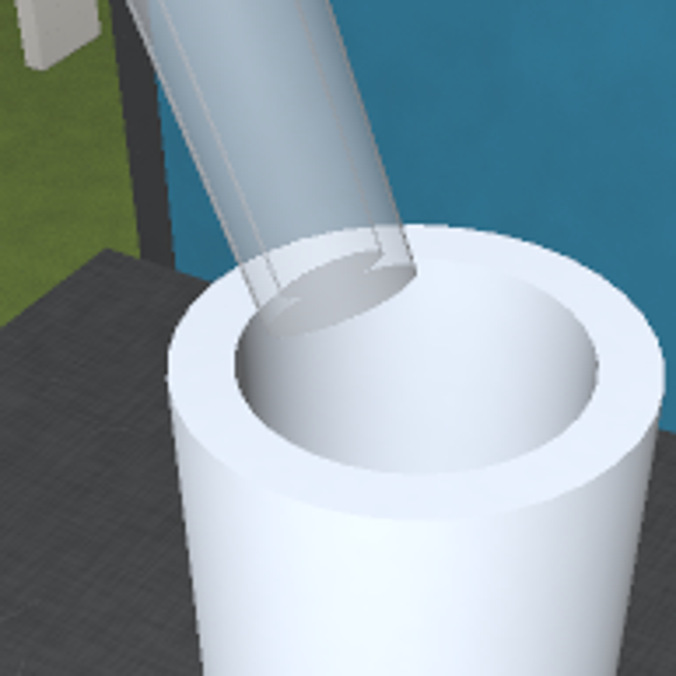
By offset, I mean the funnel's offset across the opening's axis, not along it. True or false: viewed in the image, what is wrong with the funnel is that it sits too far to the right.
False
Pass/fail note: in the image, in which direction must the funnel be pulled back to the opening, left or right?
Right
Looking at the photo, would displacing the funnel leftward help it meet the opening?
No
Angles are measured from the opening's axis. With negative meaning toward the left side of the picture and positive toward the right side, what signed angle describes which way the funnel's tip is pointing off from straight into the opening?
+20.5°
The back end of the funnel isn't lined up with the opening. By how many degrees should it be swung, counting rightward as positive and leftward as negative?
+20.5°
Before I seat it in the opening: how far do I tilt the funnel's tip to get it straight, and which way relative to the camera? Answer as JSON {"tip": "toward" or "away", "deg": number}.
{"tip": "away", "deg": 17.3}
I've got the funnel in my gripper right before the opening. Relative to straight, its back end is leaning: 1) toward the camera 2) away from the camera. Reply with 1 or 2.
2
